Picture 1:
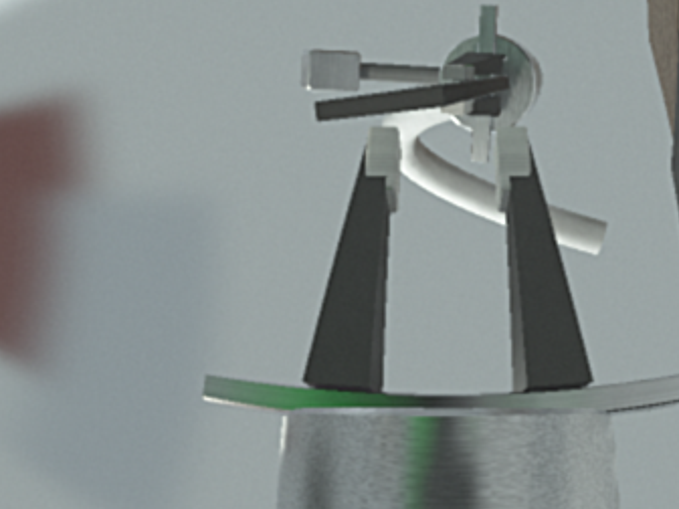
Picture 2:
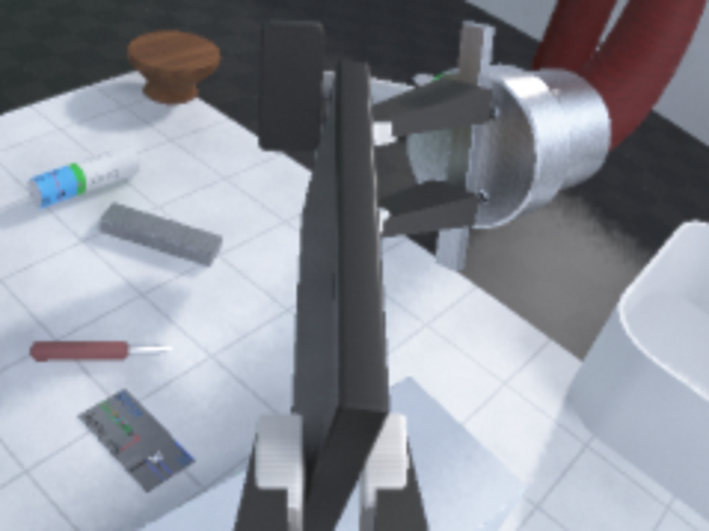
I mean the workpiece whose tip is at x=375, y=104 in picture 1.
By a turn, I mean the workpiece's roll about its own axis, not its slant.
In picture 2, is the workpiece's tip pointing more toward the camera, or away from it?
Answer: Away
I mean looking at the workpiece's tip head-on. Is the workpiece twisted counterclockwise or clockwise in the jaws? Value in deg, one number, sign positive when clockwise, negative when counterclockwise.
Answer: -12
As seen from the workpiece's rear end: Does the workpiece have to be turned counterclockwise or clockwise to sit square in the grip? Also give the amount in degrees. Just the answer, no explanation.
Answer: 12° counterclockwise
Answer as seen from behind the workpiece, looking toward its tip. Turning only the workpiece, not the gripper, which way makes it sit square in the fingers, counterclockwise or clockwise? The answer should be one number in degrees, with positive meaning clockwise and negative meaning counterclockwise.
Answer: -12
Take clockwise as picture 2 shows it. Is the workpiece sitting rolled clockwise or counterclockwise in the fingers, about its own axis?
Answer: Clockwise
